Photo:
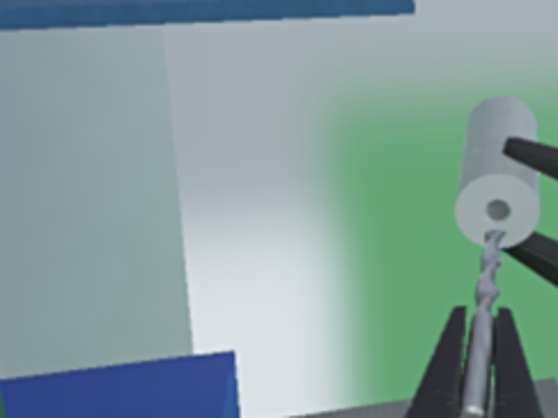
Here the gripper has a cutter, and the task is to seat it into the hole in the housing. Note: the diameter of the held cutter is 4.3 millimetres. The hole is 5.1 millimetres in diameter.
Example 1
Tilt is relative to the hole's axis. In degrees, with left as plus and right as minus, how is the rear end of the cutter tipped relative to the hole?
+2°

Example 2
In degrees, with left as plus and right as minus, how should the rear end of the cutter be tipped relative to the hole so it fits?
-2°

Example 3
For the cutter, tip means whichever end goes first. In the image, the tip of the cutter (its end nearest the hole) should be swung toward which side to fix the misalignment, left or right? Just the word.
left

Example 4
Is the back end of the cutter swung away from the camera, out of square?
No

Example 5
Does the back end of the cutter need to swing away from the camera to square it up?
Yes

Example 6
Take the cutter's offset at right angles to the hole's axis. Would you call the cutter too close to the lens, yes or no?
Yes
